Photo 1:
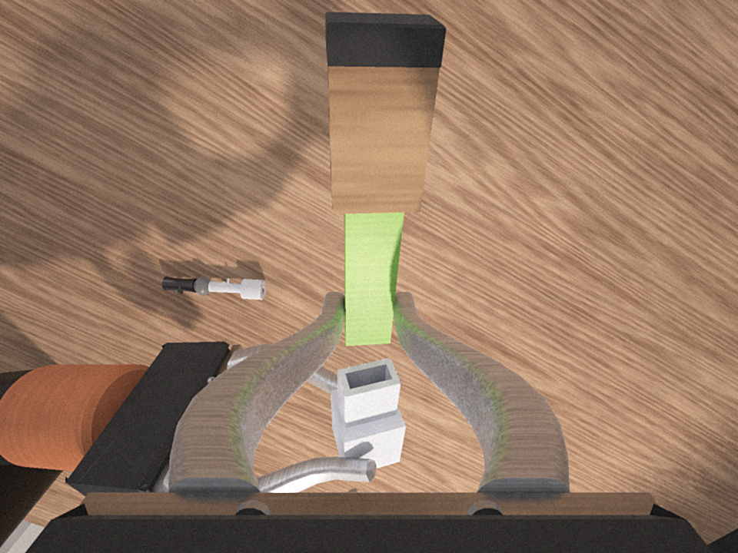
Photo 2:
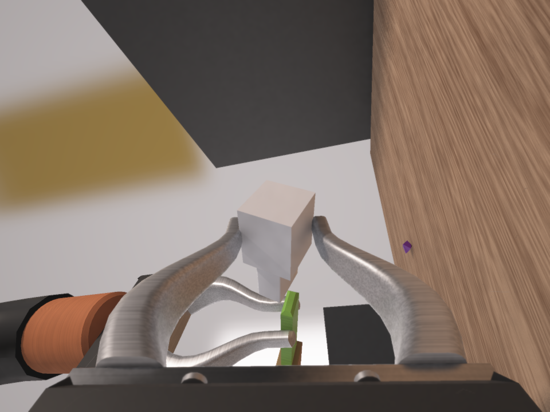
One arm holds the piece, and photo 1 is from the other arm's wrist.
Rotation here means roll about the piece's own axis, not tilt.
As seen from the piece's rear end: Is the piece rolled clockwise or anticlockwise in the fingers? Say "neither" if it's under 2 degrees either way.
Clockwise
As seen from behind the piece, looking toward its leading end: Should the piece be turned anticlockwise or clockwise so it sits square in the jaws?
Anticlockwise
